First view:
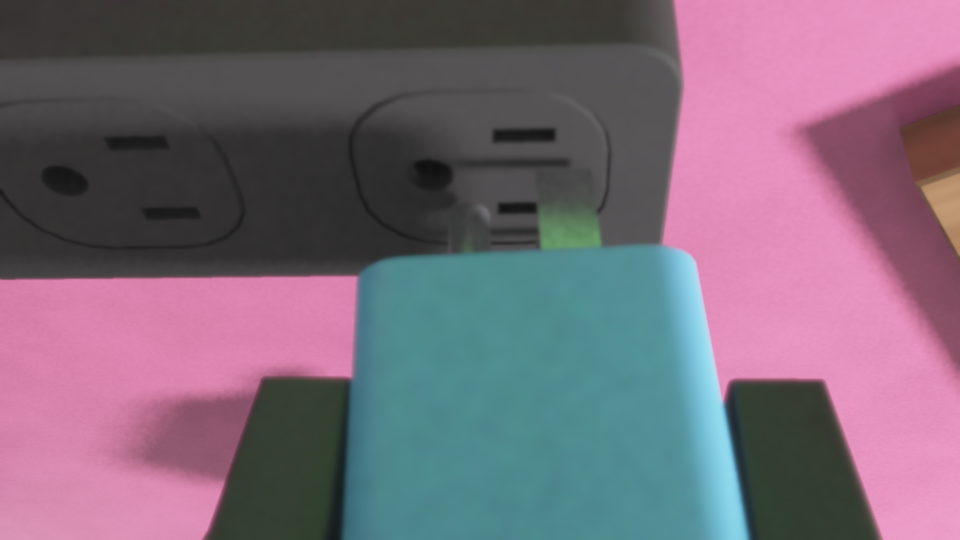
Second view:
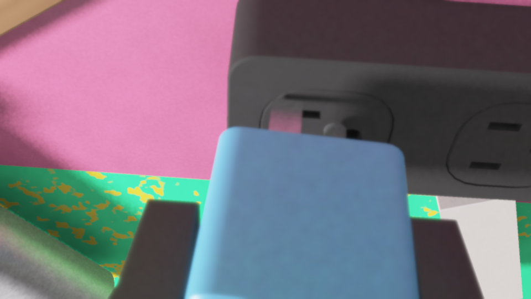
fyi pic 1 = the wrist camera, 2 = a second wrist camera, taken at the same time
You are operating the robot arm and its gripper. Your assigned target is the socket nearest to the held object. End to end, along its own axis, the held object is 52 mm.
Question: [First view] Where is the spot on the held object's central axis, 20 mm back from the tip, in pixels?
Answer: (528, 355)
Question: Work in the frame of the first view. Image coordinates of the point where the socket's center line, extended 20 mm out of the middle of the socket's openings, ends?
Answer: (474, 319)
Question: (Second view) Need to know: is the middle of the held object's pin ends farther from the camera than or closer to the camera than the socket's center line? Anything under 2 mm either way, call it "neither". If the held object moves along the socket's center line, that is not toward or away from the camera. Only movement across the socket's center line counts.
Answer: closer
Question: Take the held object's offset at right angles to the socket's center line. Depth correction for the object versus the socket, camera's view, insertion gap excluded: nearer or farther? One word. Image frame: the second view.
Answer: farther
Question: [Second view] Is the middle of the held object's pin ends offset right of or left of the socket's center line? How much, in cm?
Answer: 0.35 cm left
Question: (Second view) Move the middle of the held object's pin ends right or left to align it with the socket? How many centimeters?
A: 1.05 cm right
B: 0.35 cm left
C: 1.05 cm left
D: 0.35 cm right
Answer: D
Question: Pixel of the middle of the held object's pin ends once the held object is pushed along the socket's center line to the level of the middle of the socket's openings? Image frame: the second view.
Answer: (307, 120)
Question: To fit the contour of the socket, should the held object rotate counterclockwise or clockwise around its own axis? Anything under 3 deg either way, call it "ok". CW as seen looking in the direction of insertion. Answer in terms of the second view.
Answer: ok
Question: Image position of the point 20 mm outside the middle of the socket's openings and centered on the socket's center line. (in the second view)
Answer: (328, 206)
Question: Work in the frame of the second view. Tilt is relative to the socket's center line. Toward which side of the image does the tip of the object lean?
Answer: Right
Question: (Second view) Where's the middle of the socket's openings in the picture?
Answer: (324, 136)
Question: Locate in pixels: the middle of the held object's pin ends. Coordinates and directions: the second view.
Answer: (308, 126)
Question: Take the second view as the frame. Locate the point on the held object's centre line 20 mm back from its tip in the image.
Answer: (303, 197)
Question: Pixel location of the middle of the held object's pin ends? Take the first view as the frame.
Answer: (518, 209)
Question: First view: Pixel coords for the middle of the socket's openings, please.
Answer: (480, 174)
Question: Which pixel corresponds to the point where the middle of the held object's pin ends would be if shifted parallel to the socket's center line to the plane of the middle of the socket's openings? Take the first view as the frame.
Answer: (518, 198)
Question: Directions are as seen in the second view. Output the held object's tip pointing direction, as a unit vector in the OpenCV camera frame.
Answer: [0.09, -0.72, 0.69]
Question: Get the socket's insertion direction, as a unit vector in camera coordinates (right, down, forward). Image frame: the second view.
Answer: [0.03, -0.72, 0.69]
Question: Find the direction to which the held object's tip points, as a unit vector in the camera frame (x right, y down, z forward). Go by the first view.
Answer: [-0.03, -0.81, 0.59]
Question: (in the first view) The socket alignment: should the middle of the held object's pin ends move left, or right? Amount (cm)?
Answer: 0.45 cm left
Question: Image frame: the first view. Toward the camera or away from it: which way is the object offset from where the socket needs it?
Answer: Away
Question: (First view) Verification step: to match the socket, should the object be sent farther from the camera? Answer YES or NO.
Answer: NO
